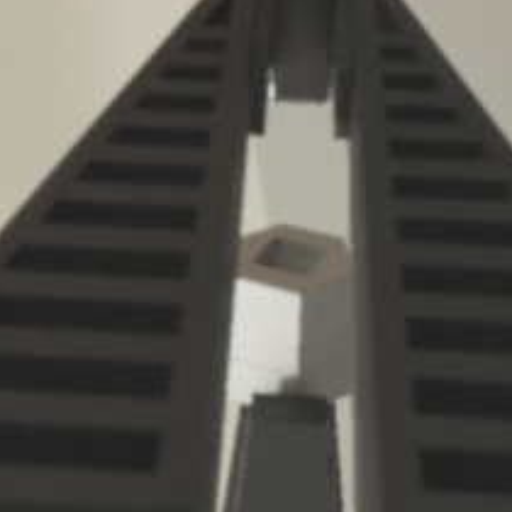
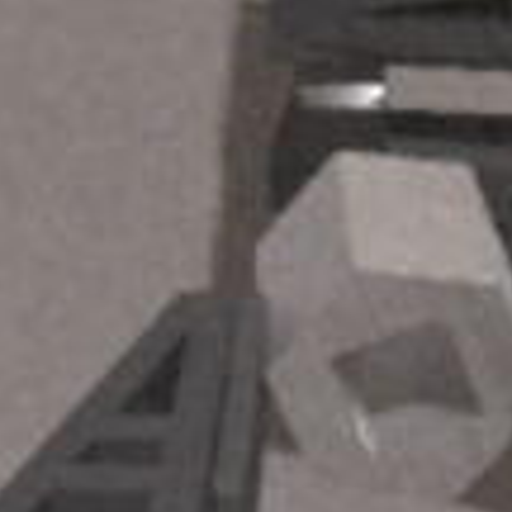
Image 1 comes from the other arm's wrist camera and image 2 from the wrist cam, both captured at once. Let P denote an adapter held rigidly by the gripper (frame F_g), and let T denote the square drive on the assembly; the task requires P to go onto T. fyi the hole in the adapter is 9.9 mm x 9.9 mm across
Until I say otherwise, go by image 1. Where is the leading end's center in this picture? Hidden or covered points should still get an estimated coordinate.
(290, 256)
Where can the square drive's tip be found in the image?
(299, 94)
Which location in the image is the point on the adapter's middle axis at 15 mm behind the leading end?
(287, 336)
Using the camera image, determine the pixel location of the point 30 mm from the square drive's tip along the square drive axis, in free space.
(293, 255)
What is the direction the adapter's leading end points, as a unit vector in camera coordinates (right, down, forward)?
[0.02, -0.96, -0.28]
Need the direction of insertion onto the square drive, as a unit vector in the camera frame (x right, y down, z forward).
[0.02, -0.94, -0.34]
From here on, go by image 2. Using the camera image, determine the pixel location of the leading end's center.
(384, 259)
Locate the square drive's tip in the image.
(338, 137)
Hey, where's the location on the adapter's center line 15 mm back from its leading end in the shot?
(398, 341)
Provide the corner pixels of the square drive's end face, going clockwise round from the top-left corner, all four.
(298, 100), (378, 100), (377, 173), (298, 173)
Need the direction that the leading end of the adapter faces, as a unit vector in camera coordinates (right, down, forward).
[-0.01, -0.47, 0.88]
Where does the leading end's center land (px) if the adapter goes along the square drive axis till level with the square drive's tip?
(380, 132)
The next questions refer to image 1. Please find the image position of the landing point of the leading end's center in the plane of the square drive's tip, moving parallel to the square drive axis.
(296, 106)
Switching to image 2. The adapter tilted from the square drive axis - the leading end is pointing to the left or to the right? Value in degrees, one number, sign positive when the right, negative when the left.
-4
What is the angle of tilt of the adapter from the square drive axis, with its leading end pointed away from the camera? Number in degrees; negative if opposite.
0
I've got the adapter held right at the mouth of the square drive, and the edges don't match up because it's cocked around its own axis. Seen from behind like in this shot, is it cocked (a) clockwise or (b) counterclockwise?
b
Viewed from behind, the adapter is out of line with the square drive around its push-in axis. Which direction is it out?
Counterclockwise
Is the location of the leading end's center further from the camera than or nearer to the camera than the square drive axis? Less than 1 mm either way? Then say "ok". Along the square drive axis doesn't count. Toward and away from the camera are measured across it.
ok
